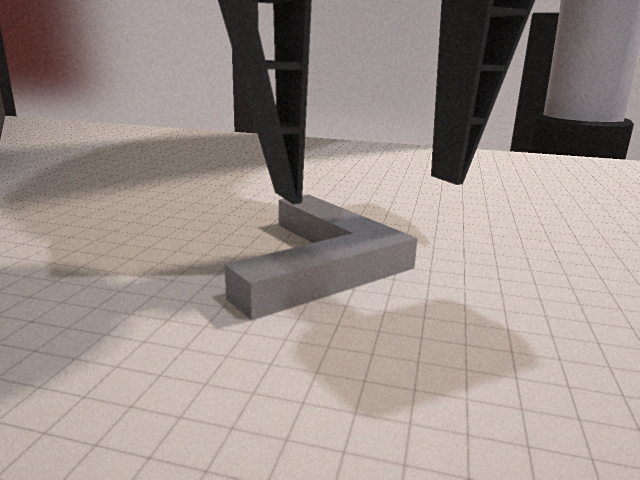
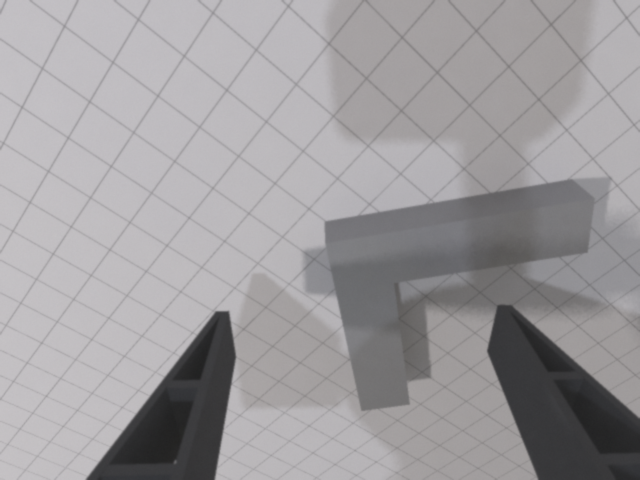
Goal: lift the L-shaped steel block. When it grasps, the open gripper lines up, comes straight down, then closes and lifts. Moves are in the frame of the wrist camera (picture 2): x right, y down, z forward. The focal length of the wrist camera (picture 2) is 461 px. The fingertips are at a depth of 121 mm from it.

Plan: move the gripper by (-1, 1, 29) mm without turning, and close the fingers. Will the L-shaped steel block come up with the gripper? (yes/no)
yes
